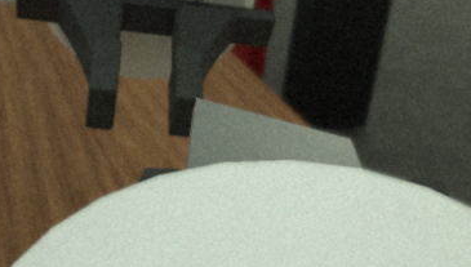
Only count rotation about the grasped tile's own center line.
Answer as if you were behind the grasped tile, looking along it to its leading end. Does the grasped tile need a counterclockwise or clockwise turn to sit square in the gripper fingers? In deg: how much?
16° counterclockwise
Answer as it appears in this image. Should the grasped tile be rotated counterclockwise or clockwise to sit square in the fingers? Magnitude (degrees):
16° counterclockwise
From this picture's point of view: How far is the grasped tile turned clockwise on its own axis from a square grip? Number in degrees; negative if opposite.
16
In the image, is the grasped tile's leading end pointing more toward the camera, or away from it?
Away
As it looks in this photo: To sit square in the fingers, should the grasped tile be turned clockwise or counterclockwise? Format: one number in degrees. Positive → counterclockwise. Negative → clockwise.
16
